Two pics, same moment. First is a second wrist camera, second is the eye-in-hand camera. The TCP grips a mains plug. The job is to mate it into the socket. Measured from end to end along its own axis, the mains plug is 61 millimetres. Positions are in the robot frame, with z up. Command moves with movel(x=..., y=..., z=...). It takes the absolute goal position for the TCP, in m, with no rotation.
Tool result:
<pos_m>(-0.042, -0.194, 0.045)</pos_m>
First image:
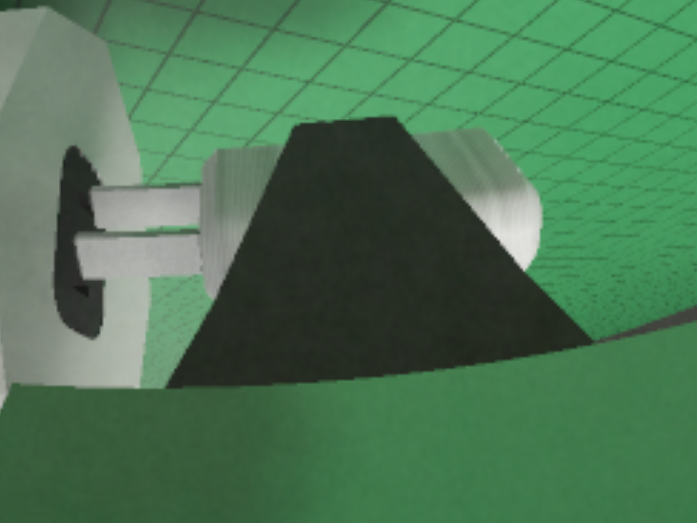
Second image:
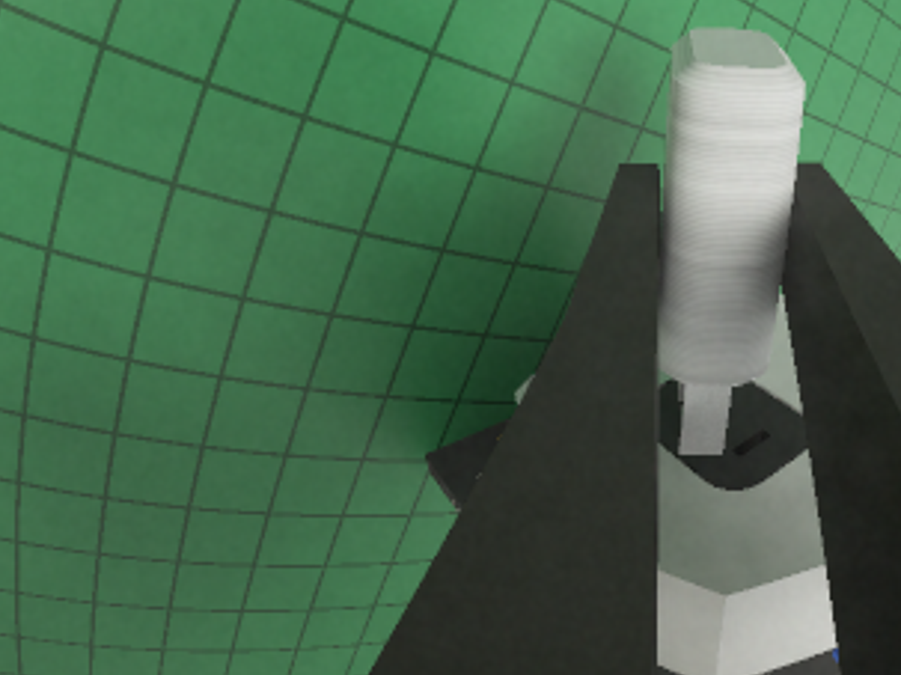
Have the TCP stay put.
movel(x=-0.042, y=-0.194, z=0.045)
